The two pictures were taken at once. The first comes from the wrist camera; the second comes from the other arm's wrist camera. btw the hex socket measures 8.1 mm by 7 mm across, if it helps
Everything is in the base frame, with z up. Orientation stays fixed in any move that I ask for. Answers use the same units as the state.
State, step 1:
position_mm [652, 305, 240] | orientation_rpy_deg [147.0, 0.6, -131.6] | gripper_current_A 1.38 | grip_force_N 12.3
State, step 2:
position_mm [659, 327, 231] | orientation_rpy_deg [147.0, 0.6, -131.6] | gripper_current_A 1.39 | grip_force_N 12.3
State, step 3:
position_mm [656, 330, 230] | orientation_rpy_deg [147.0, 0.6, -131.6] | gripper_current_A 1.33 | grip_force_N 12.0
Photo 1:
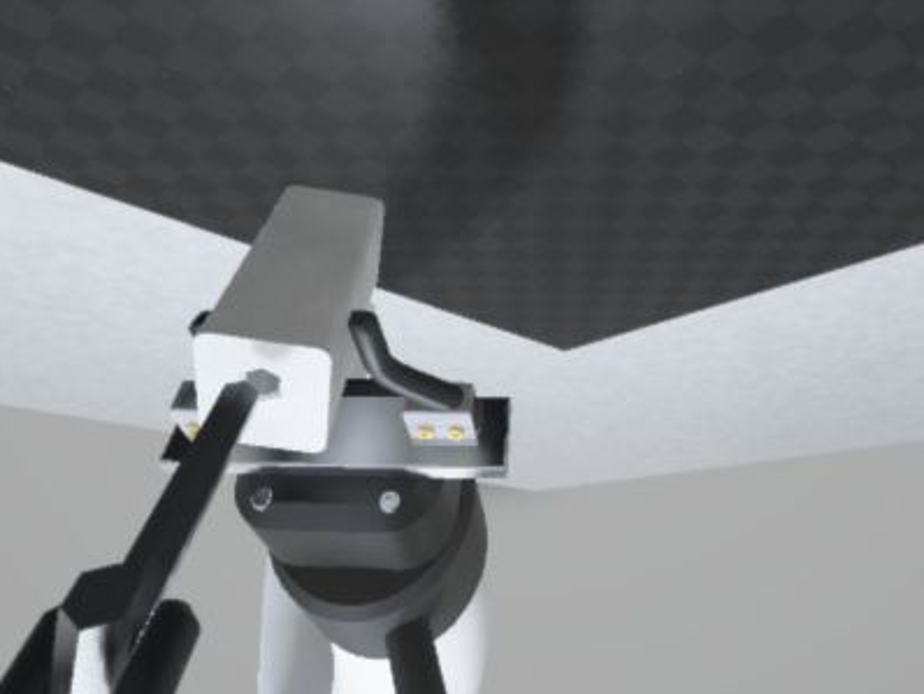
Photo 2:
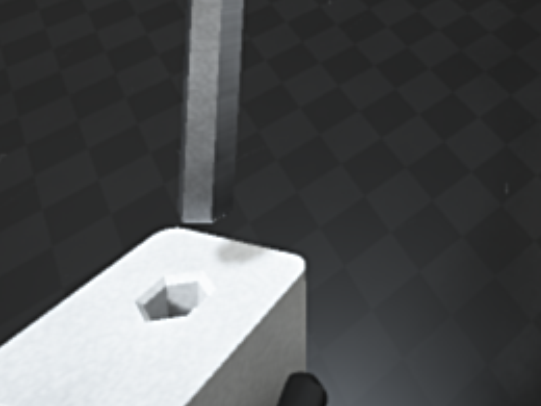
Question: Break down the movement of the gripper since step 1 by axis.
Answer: [4, 25, -10]
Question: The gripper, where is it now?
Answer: [656, 330, 230]
